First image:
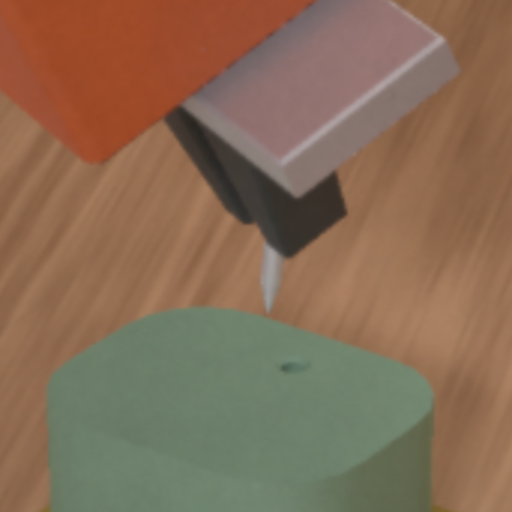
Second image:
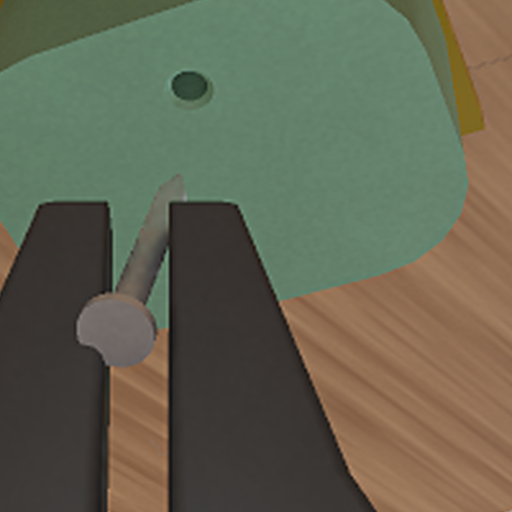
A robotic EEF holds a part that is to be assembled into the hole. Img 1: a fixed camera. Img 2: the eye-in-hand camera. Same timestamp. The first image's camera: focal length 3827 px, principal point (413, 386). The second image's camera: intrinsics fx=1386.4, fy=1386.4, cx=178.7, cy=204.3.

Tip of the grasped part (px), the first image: (268, 312)
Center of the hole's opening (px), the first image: (293, 364)
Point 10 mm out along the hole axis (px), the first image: (293, 296)
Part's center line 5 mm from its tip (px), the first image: (271, 274)
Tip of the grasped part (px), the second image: (180, 175)
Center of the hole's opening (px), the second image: (189, 89)
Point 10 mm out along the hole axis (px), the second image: (183, 154)
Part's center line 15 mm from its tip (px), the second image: (146, 258)
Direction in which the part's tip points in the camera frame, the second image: [0.19, -0.47, 0.86]
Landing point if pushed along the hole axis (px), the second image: (185, 120)
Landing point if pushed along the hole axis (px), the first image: (268, 370)
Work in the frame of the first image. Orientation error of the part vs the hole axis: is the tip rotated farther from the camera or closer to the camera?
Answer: Closer
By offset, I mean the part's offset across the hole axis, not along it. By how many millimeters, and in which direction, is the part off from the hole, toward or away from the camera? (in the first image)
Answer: 2 mm toward the camera
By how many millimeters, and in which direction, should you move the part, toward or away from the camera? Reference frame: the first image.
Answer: 2 mm away from the camera
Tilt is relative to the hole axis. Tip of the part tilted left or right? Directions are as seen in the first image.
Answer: Left
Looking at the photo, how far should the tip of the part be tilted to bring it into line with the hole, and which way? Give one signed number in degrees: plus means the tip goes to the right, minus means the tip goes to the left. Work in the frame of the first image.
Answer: 5.6°
